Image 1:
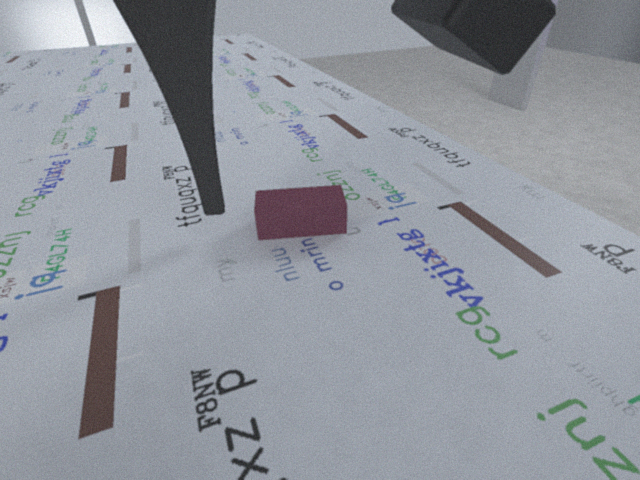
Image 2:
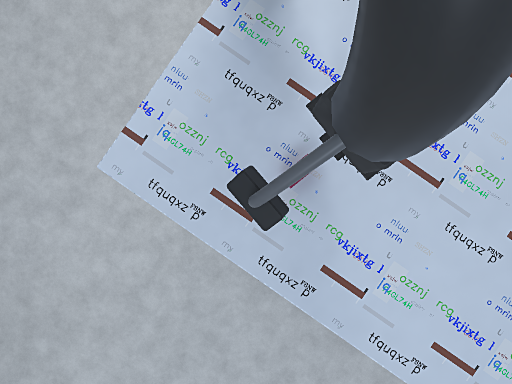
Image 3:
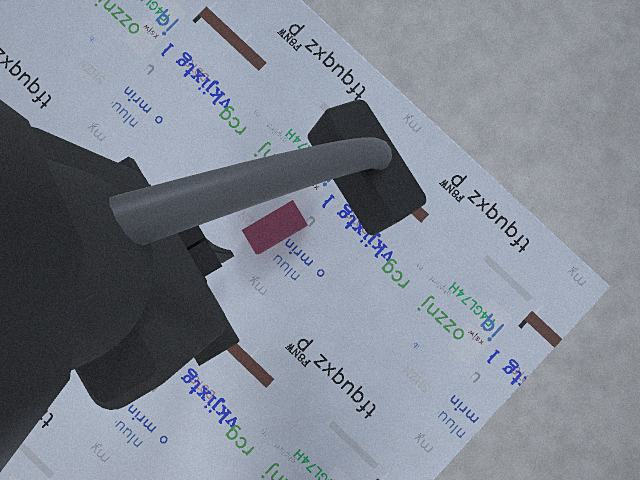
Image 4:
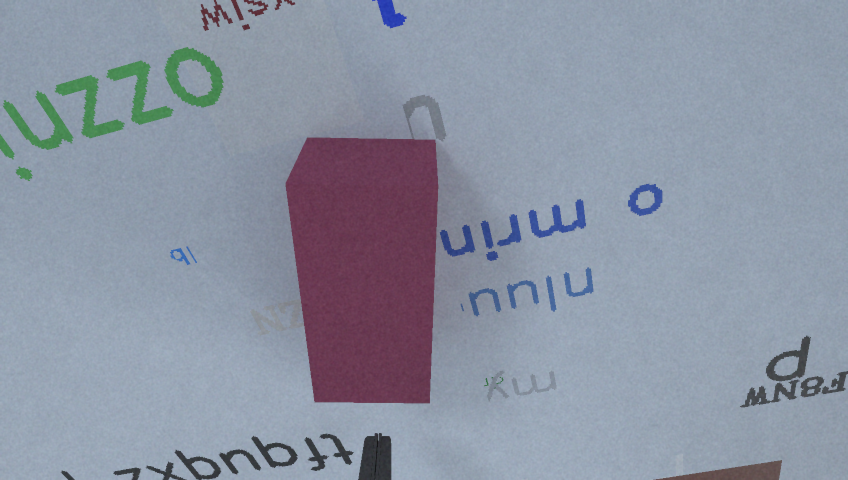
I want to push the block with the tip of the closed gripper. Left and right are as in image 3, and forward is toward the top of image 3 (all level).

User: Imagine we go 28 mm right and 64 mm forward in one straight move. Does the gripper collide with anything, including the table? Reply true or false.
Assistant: true
